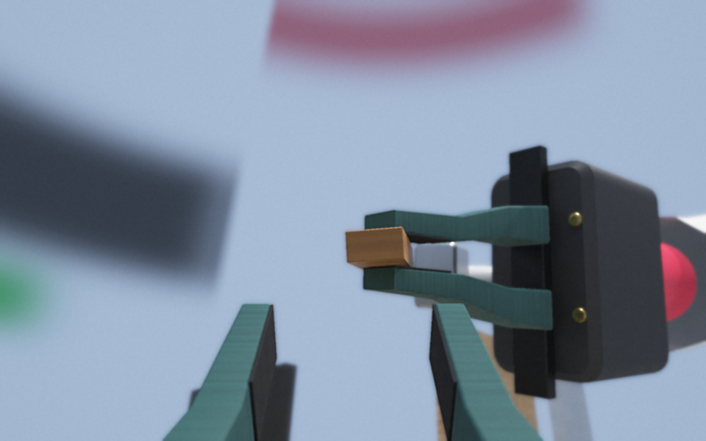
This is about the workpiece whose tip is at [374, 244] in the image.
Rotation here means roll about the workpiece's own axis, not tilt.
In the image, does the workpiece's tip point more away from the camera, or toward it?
toward

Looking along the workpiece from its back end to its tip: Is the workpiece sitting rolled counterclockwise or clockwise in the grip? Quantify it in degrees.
clockwise, 4.6°
